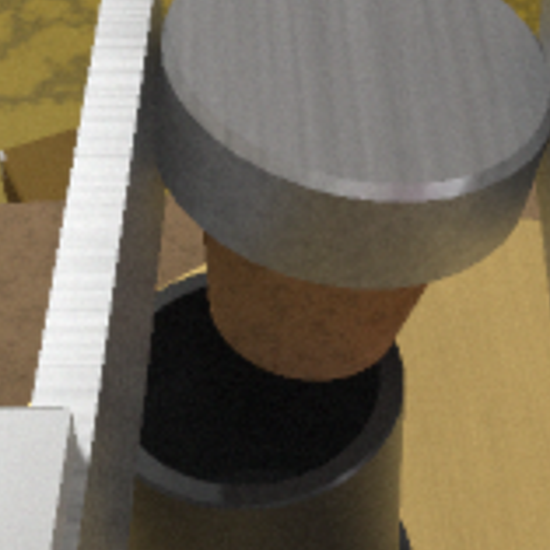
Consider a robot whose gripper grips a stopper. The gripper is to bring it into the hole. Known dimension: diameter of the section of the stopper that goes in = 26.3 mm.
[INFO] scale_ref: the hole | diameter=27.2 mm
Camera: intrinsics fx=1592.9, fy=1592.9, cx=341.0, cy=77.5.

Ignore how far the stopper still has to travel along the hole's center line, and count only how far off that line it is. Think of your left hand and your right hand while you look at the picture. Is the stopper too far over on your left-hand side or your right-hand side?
It's too far over on the right-hand side.

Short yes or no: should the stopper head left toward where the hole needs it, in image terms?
Yes

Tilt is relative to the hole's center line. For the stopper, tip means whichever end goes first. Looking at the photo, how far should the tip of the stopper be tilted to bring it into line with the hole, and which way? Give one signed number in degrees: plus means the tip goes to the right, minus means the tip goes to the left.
10°

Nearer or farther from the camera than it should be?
farther
